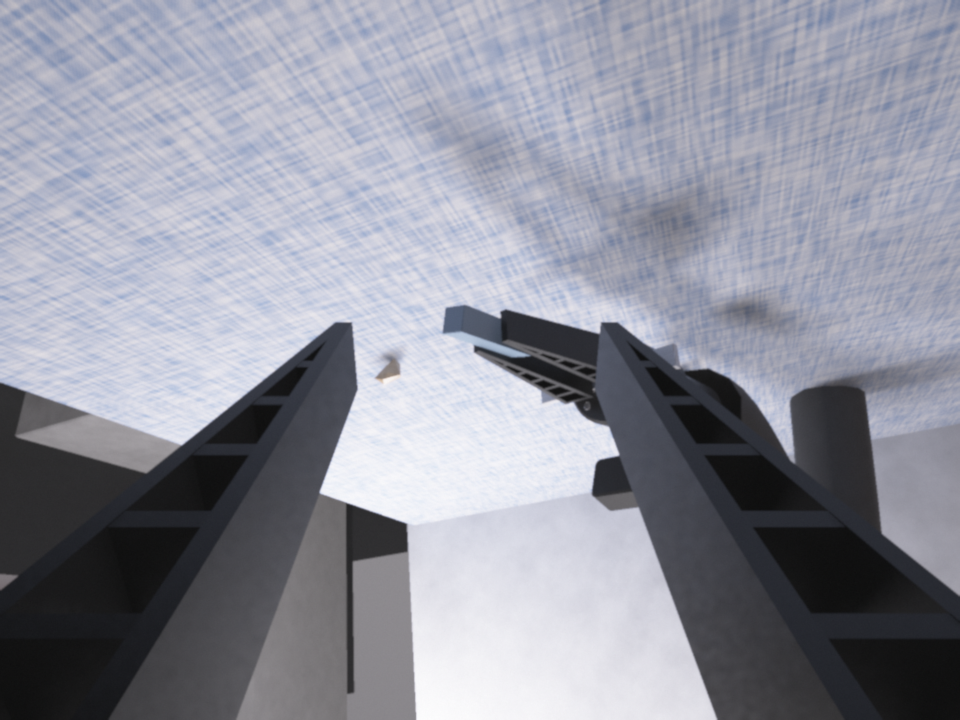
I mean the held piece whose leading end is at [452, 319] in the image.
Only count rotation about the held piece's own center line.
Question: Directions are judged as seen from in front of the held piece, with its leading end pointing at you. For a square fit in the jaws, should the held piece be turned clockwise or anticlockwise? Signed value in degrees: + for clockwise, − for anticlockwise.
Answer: -13
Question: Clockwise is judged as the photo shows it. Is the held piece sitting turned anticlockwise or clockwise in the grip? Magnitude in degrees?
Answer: 13° clockwise
